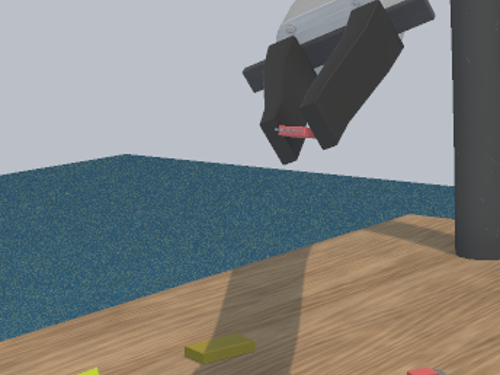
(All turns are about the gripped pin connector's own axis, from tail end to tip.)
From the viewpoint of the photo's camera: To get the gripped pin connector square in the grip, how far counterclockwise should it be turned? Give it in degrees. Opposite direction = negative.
+22
